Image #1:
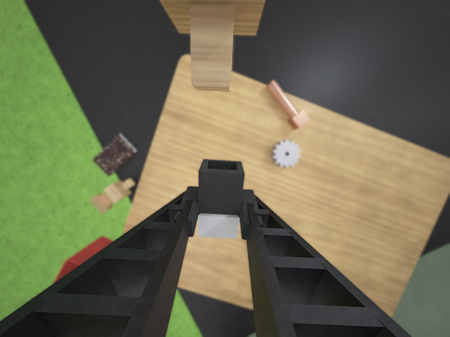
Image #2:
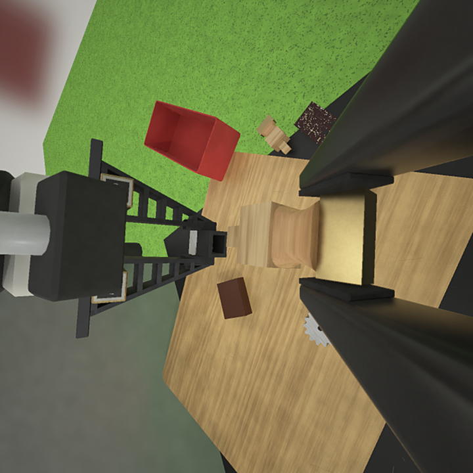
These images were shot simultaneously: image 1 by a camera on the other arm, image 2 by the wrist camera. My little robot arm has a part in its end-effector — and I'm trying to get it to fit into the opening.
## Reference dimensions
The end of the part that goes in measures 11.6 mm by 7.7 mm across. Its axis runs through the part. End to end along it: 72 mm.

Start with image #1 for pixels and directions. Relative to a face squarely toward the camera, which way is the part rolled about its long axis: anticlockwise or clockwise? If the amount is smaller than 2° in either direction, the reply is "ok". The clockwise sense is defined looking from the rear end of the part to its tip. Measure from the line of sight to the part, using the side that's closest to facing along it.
Clockwise

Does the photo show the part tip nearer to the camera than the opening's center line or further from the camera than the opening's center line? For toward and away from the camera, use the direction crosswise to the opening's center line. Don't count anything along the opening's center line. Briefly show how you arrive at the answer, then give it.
Image #1: tip at (212, 89), opening at (222, 165)
Image #2: tip at (232, 237), opening at (218, 244)
Let g be the gap along the axis, d the offset away from image #1's camera, and s the offset to the right in image #1
s ≈ -4.9 mm
In image #1 it looks 24.1 mm out along the axis: 0.93 g + 0.36 d + 0.01 s = 24.1
In image #2 it looks 7.3 mm out along the axis: 0.51 g + 0.86 d + 0.05 s = 7.3
Solving: g = 29.3 mm, d = -8.6 mm
Answer: Nearer

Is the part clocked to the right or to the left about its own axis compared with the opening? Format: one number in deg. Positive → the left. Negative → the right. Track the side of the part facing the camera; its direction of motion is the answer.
3

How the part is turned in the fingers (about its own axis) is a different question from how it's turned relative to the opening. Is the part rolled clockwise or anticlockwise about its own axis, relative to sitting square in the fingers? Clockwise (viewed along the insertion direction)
Clockwise

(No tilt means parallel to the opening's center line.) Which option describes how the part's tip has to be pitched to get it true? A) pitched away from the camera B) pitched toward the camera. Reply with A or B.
A
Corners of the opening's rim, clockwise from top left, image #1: (208, 160), (236, 162), (237, 170), (205, 168)
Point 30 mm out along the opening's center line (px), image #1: (226, 88)
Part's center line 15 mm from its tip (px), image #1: (213, 32)
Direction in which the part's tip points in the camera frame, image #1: [-0.04, 0.95, 0.30]
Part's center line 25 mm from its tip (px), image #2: (264, 237)
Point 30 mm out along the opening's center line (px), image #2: (244, 246)
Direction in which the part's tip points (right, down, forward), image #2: [-0.64, 0.01, 0.77]
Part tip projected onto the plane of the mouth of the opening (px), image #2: (208, 236)
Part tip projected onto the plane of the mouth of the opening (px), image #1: (209, 172)

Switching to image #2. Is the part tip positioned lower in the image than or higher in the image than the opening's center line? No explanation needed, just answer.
Higher

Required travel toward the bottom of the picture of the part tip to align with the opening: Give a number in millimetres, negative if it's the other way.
4.7
